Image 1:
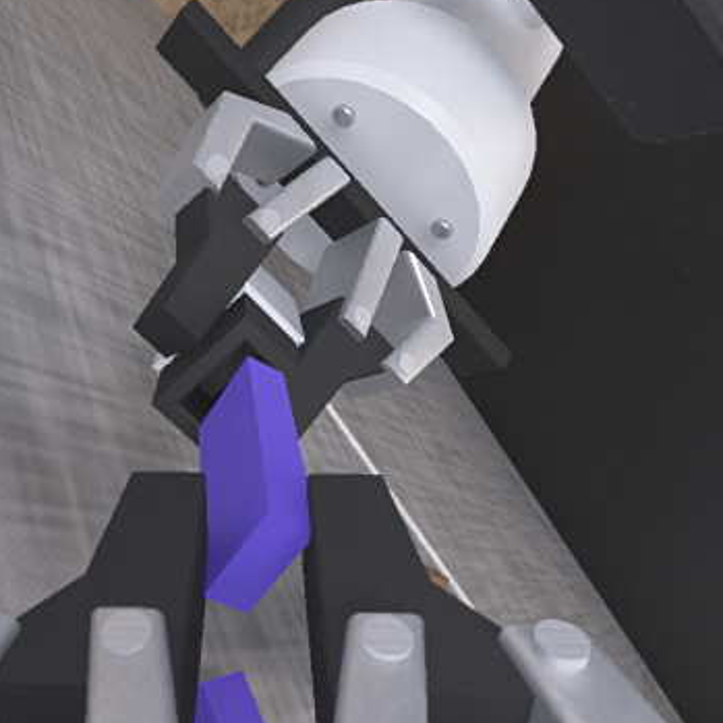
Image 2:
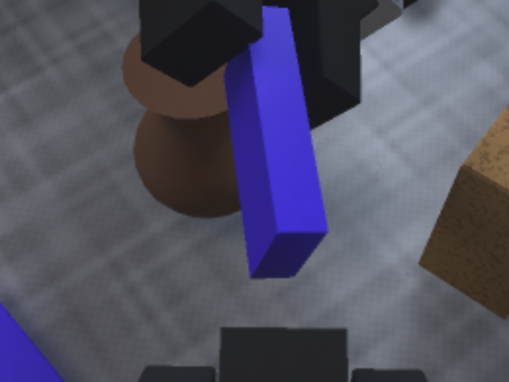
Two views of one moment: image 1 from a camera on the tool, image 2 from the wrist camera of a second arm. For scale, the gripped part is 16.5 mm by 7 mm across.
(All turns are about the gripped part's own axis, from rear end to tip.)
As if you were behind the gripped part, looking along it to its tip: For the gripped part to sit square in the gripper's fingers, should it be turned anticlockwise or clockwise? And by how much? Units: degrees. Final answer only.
31° anticlockwise
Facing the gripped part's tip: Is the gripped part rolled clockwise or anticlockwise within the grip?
Anticlockwise
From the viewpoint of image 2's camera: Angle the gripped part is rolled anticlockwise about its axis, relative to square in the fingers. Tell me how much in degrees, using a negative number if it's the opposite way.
31
